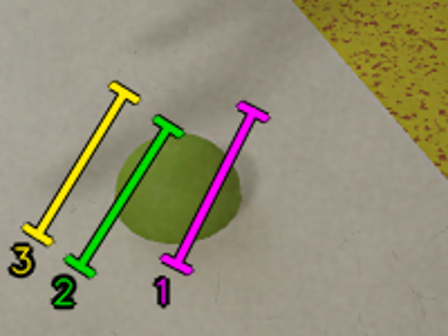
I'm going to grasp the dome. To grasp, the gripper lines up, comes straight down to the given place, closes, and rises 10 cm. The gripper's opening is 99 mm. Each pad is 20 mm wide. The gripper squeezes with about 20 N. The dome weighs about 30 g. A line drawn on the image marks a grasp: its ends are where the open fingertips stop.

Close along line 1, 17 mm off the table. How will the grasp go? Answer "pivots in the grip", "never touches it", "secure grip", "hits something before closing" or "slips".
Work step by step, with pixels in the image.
Open fingertips: (176, 264) and (253, 111)
Way in: clear.
The fingers overlap it by 10 mm from their tips.
They meet a corner or a slope.
That's too steep for friction to hold.
Answer: slips
